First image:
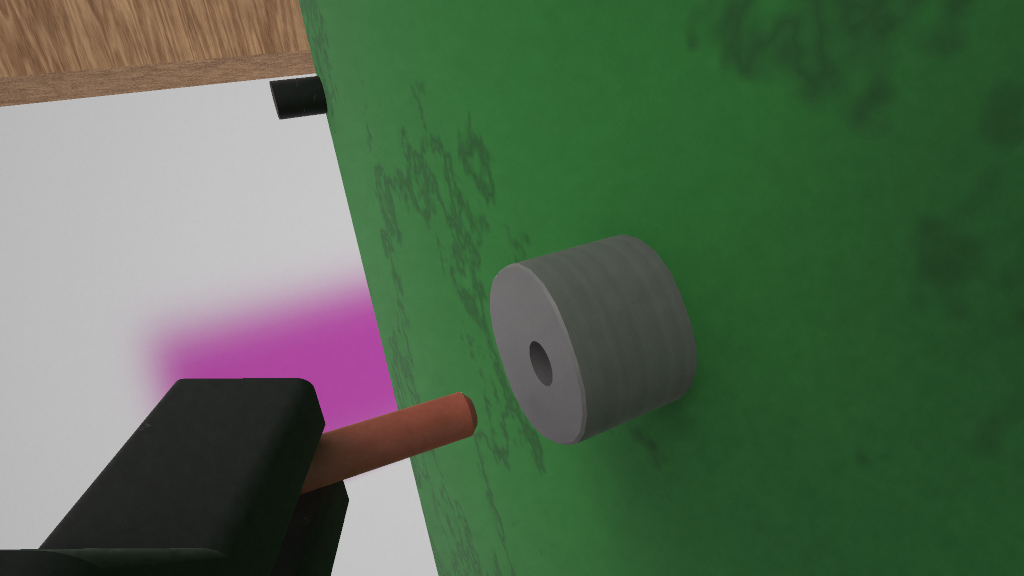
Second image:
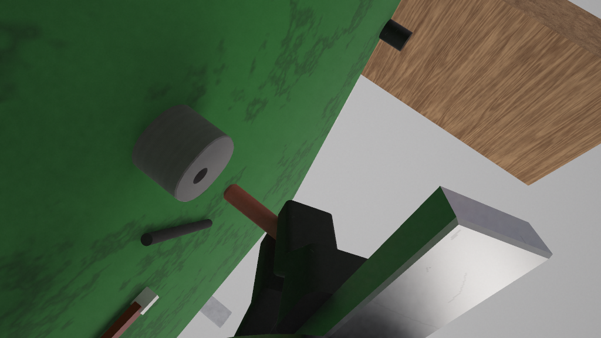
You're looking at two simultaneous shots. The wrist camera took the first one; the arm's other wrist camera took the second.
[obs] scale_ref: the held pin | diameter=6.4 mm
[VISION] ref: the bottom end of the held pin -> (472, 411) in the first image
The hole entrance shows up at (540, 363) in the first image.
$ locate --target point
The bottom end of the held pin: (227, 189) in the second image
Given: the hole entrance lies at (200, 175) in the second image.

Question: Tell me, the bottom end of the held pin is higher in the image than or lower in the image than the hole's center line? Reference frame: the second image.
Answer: Higher
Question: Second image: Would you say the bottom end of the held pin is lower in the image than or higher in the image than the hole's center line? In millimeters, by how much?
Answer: 2.0 mm higher
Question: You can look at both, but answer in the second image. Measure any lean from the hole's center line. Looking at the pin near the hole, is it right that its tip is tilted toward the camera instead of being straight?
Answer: Yes
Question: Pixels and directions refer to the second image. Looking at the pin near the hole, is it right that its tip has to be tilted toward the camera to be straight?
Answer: No
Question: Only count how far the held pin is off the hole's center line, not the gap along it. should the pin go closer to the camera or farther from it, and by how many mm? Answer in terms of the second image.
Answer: farther from the camera, 3.2 mm
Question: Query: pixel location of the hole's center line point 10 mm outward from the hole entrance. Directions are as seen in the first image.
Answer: (478, 386)
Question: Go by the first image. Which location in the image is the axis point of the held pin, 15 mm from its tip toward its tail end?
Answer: (365, 446)
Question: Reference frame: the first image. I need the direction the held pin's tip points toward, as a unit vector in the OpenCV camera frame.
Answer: [0.90, -0.21, 0.38]
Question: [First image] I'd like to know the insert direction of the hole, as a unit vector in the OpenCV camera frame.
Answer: [0.89, -0.26, 0.37]
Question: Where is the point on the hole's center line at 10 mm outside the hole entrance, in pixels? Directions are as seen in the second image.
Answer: (222, 193)
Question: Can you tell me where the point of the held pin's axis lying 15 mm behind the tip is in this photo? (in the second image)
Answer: (262, 217)
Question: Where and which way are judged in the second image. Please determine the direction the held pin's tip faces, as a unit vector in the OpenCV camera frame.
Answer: [-0.79, -0.61, 0.08]
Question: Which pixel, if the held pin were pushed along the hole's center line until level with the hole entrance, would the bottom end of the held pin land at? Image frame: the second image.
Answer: (201, 169)
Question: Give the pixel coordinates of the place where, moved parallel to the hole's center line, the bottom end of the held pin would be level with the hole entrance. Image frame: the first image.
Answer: (542, 385)
